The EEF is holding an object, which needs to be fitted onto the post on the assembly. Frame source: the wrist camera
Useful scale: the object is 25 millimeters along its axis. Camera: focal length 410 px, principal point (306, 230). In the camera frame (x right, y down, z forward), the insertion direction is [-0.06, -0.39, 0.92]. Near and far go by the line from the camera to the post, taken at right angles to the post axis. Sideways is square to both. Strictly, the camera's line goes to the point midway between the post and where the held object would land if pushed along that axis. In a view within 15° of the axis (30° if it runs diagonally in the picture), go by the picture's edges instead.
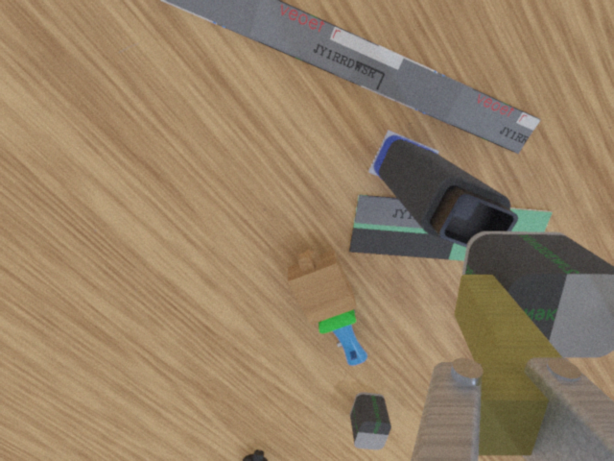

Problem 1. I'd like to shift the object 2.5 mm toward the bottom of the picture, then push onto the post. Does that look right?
No. That move goes the wrong way. Tilt the object's back end 4 degrees away from the viewer, pivoting on its leading end. Turn it 21 degrees clockwise, as seen from its back end. Move the object 2.5 mm toward the top of the picture. Then slide it straight on.
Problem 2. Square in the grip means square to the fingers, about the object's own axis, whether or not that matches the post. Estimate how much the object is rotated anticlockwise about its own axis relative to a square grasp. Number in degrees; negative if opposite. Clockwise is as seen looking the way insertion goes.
0
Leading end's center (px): (513, 267)
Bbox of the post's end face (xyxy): [436, 191, 521, 257]
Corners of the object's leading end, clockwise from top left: (468, 230), (573, 231), (554, 301), (457, 300)
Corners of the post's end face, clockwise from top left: (461, 191), (521, 215), (494, 257), (436, 236)
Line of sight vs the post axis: 34 degrees
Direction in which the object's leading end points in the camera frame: [0.00, -0.37, 0.93]
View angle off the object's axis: 37 degrees
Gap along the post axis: 26.2 mm
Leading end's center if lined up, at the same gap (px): (520, 261)
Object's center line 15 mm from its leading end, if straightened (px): (544, 295)
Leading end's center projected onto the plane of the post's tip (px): (473, 231)
